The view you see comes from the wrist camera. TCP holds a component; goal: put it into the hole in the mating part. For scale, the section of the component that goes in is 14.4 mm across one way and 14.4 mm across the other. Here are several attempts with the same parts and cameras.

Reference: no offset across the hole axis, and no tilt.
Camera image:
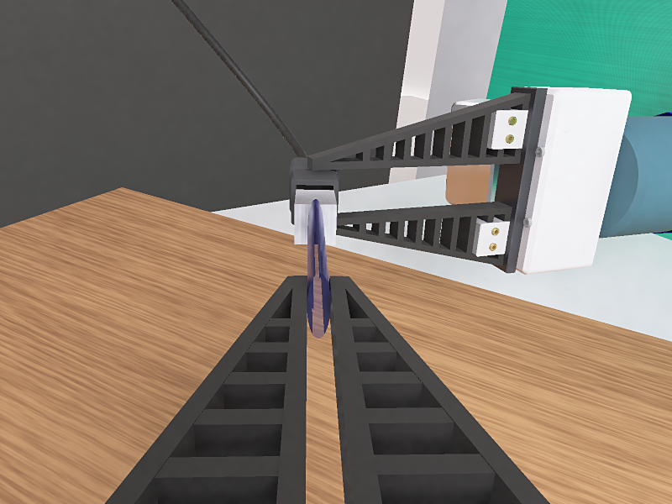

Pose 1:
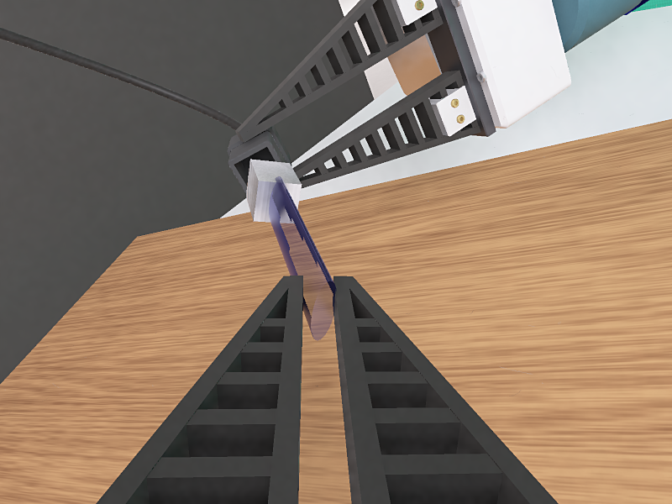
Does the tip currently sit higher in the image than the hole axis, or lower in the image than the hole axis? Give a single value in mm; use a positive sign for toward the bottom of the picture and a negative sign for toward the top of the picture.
0
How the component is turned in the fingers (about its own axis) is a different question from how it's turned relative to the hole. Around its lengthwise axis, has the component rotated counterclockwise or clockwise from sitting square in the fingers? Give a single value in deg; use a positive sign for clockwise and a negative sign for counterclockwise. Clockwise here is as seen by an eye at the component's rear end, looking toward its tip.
9
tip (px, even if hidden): [267, 179]

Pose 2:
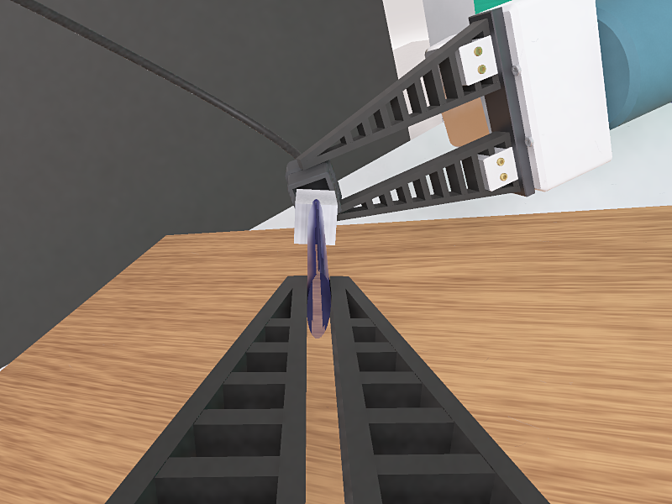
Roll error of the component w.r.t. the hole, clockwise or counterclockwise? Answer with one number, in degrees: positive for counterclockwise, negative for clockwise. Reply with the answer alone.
-22
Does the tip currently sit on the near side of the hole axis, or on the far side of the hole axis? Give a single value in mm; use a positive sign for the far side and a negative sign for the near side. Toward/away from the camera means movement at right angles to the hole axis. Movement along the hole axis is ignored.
-2
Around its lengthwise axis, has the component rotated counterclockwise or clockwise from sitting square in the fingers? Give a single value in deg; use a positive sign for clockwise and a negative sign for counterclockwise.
2
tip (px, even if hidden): [314, 207]
